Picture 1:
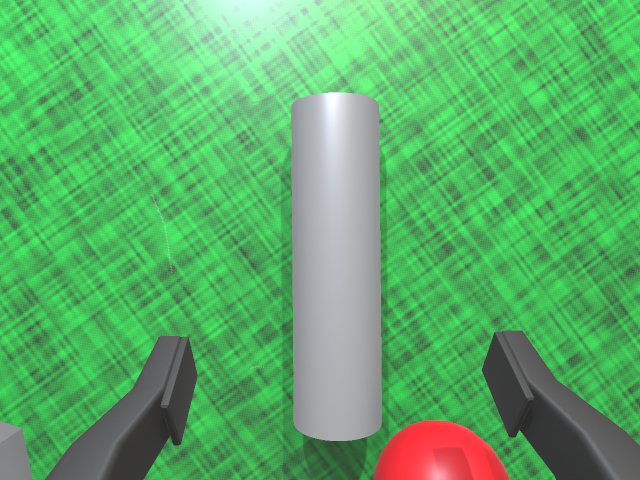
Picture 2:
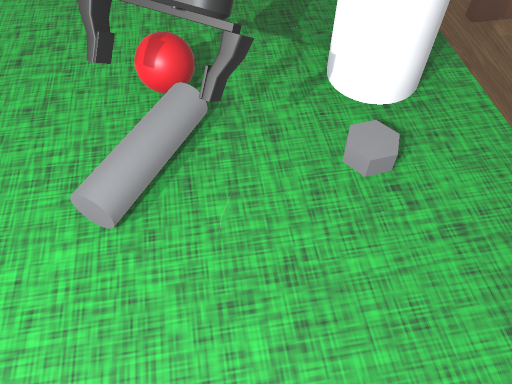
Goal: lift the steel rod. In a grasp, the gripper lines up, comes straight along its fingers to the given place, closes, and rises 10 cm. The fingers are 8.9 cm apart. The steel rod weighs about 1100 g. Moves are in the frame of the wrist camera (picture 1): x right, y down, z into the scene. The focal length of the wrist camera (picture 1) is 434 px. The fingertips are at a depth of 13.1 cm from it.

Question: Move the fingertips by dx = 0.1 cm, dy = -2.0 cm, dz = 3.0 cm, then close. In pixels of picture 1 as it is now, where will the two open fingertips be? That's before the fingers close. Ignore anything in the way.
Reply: [221, 280] and [459, 277]

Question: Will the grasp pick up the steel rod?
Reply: No
